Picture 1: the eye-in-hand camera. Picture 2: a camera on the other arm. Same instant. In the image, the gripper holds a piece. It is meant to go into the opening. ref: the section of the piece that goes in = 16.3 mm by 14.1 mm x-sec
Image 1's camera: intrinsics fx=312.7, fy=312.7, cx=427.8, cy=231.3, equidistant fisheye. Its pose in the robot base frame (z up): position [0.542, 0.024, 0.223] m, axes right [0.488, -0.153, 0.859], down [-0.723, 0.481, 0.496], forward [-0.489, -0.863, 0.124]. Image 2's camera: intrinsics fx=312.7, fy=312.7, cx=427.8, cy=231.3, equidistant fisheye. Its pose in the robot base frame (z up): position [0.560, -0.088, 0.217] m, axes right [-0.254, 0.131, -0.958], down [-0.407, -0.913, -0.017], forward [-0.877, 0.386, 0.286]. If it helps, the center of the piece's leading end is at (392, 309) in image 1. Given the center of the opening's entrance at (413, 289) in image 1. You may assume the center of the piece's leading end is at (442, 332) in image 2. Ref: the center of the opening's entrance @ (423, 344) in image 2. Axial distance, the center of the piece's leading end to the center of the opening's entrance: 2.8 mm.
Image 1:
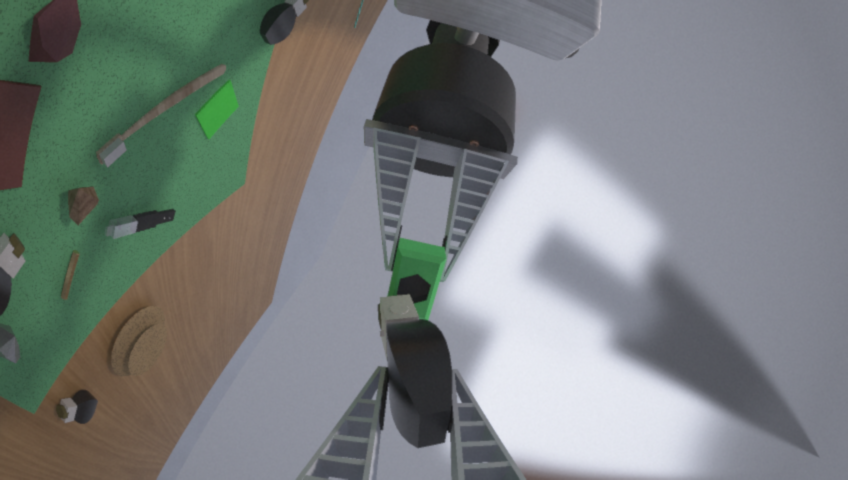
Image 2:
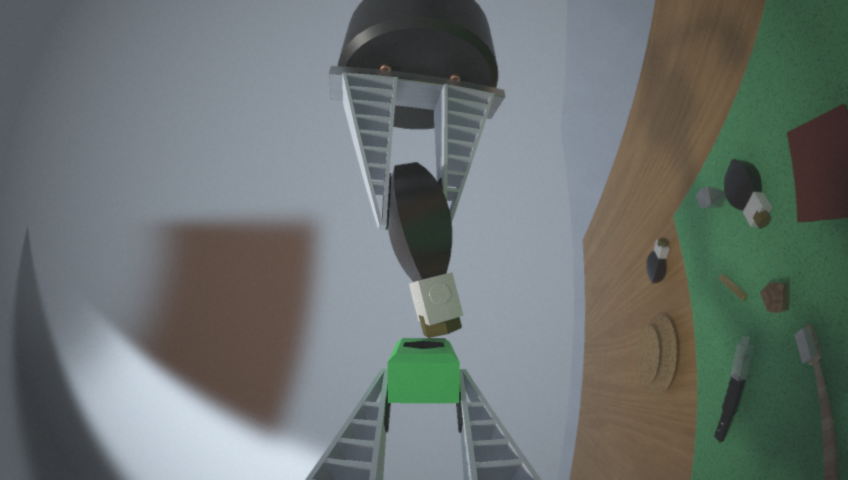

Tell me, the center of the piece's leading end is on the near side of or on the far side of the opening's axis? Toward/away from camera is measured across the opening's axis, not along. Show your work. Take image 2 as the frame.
Image 2: tip at (442, 332), opening at (423, 344)
Image 1: tip at (392, 309), opening at (413, 289)
Let g be the gap along the axis, d the offset away from image 2's camera, and s the offset to the right in image 2
s ≈ 7.1 mm
In image 2 it looks 4.9 mm out along the axis: 0.98 g + 0.19 d - 0.01 s = 4.9
In image 1 it looks 9.7 mm out along the axis: 0.48 g + 0.85 d - 0.2 s = 9.7
Solving: g = 2.8 mm, d = 11.5 mm
=> Far side
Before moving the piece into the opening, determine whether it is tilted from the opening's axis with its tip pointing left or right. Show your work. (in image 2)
Tip at (442, 332)
50 mm back along its center line: (412, 211)
If it were straight, that would be at (442, 207)
The difference has a component of 30.7 px left
At about 2.46 px/mm, that's 30.7 / 2.46 = 12.5 mm
Its tail end leans asin(12.5 / 50) = 14° that way, so its tip points right
=> Right
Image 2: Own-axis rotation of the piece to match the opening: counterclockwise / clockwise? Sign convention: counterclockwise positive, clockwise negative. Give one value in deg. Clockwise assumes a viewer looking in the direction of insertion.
-11
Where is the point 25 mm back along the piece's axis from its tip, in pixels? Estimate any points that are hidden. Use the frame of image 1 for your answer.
(403, 344)
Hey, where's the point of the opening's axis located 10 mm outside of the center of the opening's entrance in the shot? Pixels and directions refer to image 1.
(413, 300)
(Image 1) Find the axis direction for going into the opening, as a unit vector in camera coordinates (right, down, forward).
[-0.03, -0.31, 0.95]
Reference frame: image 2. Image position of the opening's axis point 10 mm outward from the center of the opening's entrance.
(423, 317)
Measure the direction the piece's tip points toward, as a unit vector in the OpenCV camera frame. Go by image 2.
[0.25, 0.96, -0.16]
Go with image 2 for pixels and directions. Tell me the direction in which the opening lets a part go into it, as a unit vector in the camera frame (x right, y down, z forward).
[0.00, 0.99, -0.17]
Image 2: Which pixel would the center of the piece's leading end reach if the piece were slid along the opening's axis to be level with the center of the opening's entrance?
(442, 339)
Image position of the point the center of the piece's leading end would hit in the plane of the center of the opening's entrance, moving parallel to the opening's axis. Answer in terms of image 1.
(393, 306)
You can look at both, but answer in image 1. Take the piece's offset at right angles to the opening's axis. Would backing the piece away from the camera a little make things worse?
Yes
